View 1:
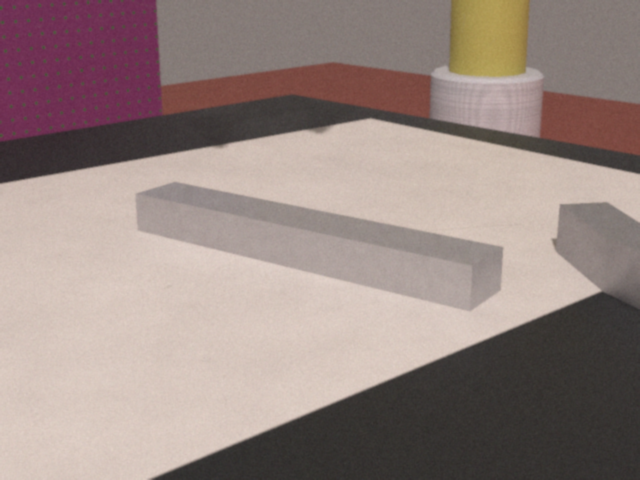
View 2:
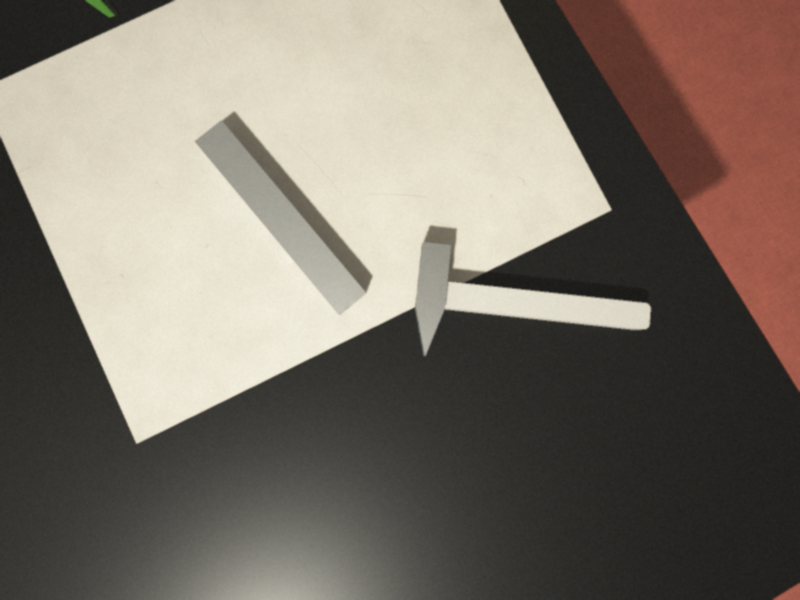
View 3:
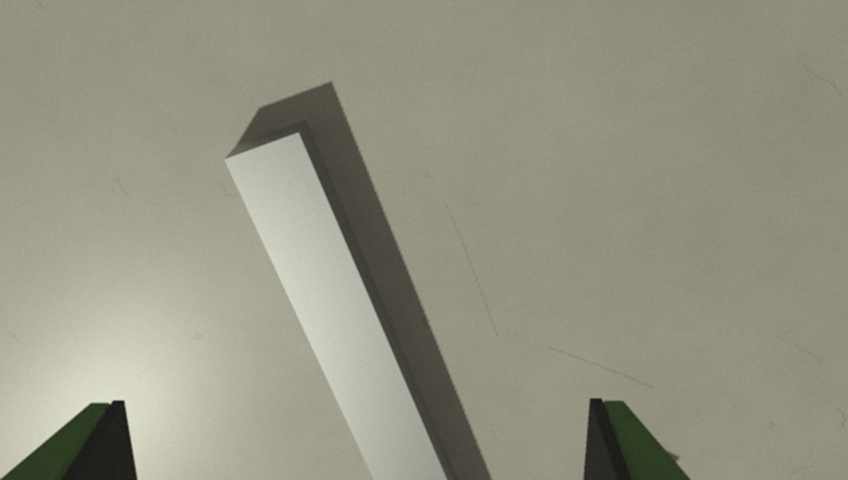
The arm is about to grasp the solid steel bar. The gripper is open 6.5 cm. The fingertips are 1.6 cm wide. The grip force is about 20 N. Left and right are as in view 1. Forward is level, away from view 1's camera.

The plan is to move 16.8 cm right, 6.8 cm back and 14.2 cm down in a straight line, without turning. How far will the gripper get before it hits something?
All the way
